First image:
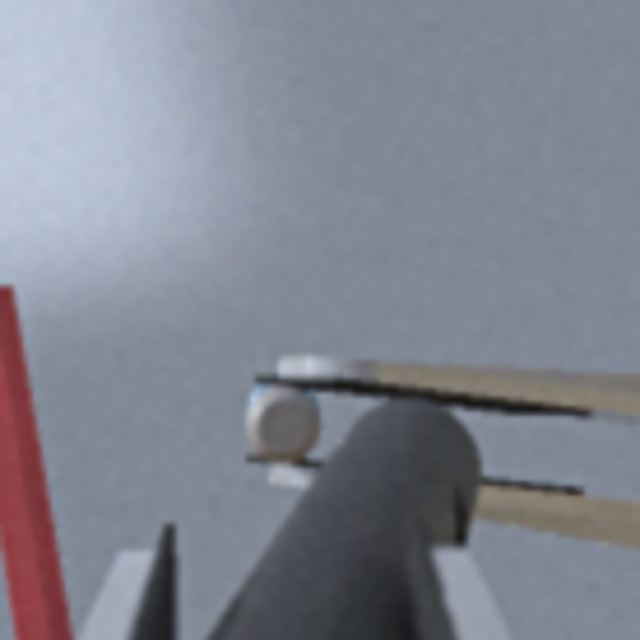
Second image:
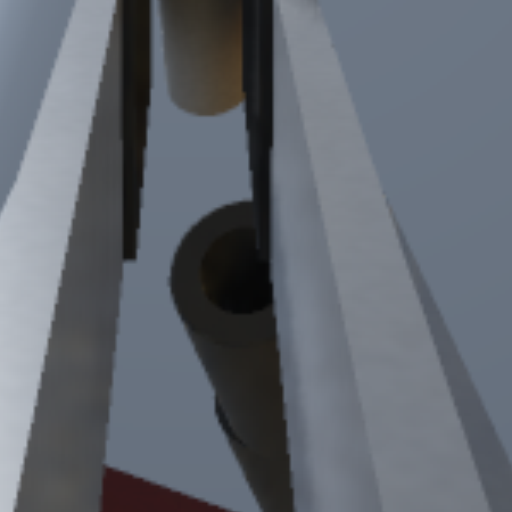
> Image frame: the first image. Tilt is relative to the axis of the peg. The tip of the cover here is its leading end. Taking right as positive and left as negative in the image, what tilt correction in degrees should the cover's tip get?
-8°

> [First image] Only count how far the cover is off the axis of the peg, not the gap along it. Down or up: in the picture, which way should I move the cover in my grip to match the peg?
up

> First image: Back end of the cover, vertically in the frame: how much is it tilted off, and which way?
8°, down

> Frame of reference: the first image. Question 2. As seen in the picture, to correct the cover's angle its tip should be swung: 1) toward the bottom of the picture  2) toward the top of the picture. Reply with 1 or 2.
1

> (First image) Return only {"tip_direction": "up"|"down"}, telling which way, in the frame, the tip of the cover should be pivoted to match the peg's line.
{"tip_direction": "down"}

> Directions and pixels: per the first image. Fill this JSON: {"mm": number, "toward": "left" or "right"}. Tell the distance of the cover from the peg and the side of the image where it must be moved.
{"mm": 12, "toward": "left"}
